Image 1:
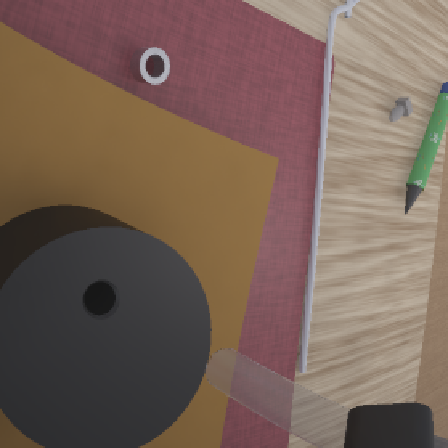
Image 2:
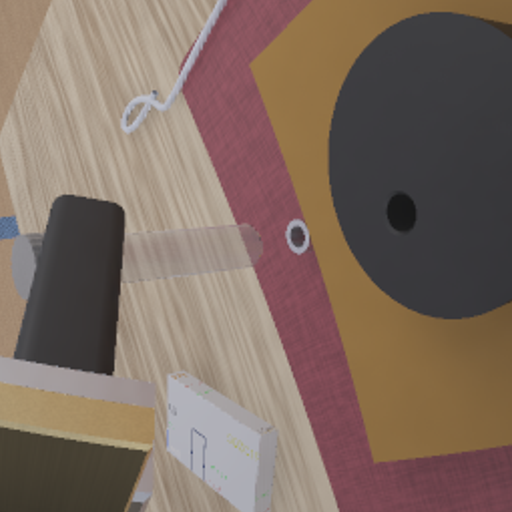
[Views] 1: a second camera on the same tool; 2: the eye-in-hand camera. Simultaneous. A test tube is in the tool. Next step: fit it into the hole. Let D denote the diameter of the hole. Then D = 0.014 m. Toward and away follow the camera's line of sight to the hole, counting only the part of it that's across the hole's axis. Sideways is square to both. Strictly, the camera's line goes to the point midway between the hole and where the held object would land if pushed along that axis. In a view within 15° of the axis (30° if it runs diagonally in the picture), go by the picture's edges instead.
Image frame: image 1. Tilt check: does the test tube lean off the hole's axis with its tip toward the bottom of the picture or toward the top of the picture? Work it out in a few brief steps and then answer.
Tip at (220, 365)
30 mm back along its center line: (303, 412)
If it were straight, that would be at (303, 405)
The difference has a component of 6.8 px toward the bottom of the picture
At about 3.59 px/mm, that's 6.8 / 3.59 = 1.9 mm
Its tail end leans asin(1.9 / 30) = 4° that way, so its tip points toward the top of the picture
Final answer: up
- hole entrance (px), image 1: (101, 299)
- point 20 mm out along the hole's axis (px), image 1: (129, 319)
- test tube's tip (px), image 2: (249, 245)
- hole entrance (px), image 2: (398, 213)
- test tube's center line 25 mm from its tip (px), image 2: (182, 252)
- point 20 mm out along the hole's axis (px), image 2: (363, 219)
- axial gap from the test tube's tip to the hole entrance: 68.7 mm
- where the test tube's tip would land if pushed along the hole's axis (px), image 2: (393, 219)
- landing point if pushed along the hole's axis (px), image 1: (100, 290)
